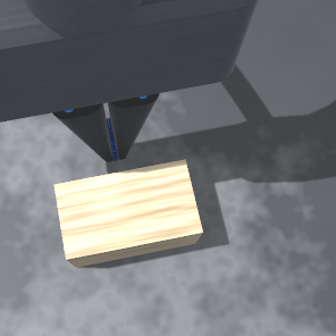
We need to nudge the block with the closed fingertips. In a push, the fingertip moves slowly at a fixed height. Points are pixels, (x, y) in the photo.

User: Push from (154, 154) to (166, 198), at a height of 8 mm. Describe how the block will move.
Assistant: It slides, and turns clockwise by about 25° (seen from above).
